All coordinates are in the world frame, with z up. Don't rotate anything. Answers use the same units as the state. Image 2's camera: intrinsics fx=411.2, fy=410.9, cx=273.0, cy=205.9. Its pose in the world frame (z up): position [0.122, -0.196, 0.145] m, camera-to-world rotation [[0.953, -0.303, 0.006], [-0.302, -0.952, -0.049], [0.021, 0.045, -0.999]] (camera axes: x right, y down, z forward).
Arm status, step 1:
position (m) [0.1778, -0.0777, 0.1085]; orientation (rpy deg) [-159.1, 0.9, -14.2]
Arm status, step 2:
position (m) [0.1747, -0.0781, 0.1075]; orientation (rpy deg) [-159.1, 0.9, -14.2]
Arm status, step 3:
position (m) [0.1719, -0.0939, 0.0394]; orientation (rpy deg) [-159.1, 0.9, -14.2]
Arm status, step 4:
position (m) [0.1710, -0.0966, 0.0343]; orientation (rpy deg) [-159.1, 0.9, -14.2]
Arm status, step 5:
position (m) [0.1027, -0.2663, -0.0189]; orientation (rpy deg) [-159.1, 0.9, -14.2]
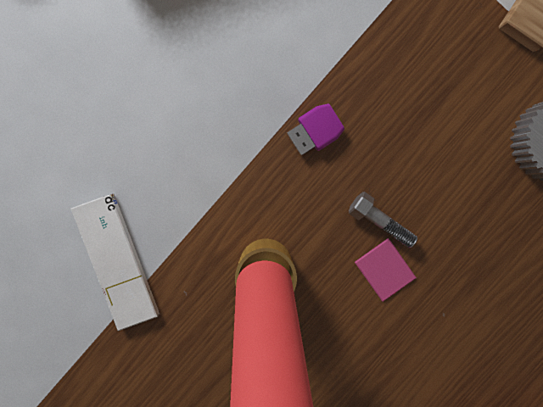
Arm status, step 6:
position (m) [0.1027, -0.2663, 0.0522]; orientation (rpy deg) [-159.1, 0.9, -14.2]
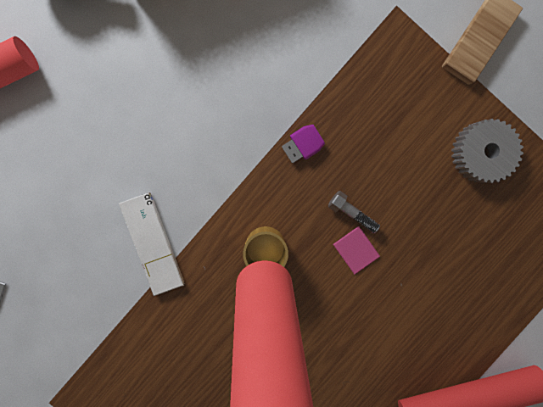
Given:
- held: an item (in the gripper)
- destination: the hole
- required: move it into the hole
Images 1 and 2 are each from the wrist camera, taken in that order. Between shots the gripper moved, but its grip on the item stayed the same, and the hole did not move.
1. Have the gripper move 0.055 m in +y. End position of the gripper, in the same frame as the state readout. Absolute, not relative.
[0.1027, -0.2113, 0.0522]
